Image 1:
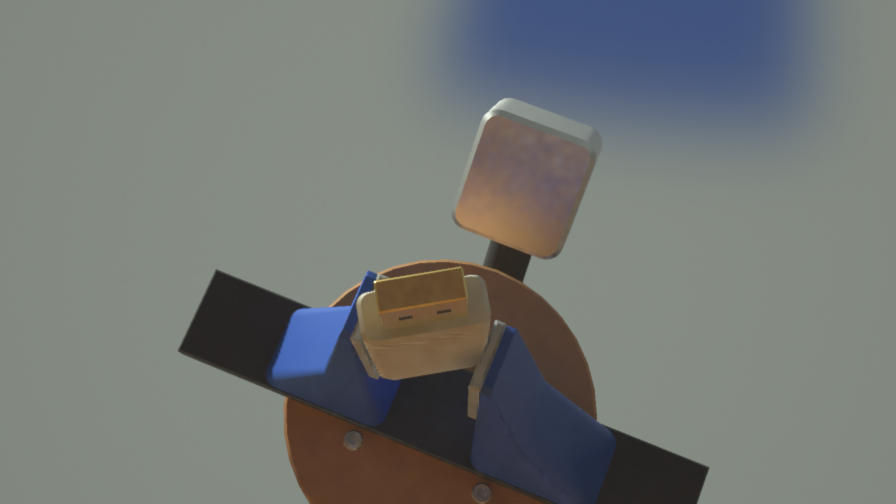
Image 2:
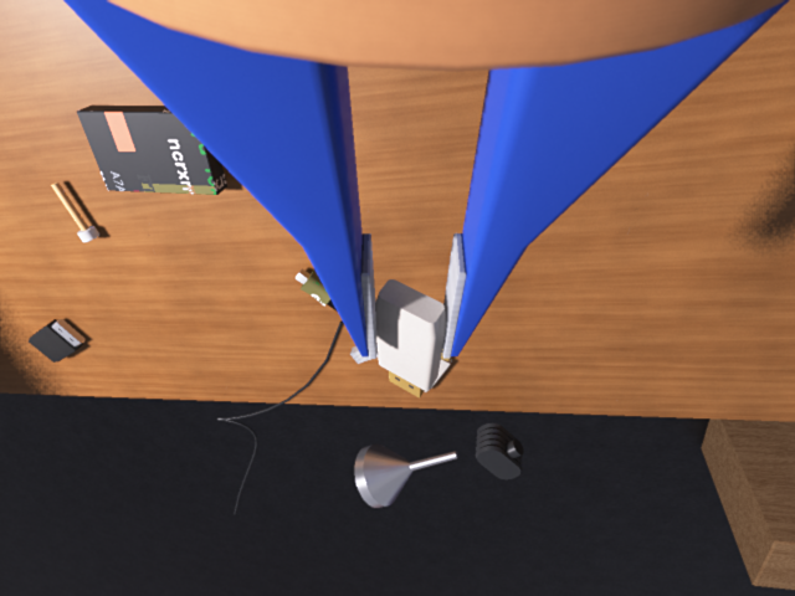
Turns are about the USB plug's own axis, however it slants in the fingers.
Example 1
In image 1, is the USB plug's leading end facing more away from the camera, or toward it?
Toward
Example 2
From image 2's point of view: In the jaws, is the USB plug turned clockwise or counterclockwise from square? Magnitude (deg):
32° clockwise
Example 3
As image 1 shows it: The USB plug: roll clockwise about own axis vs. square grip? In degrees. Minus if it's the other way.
-32
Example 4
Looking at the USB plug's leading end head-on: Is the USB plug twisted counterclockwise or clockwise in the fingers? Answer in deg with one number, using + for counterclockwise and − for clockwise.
32
